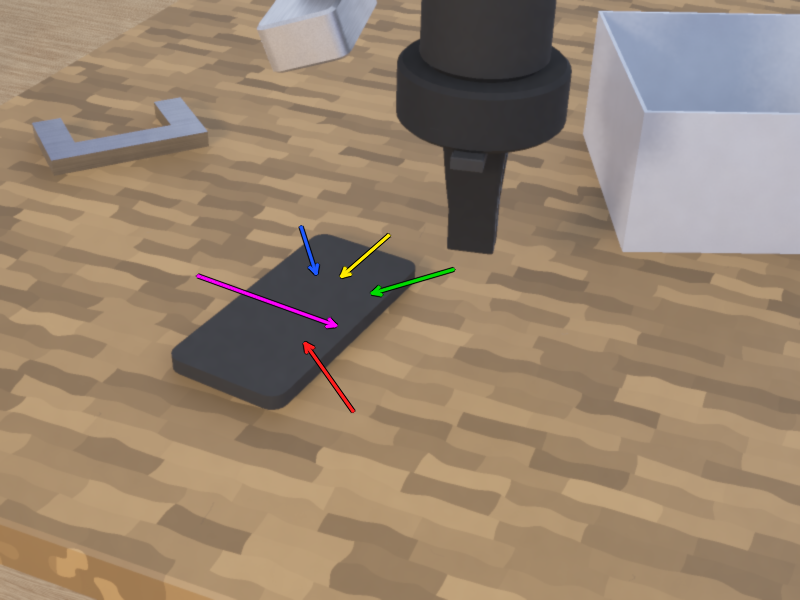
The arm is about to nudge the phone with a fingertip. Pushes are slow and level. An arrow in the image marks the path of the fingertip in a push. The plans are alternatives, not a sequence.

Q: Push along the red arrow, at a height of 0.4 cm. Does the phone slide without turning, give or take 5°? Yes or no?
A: No

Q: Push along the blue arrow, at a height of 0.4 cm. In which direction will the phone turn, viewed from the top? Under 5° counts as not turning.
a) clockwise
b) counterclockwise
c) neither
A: a
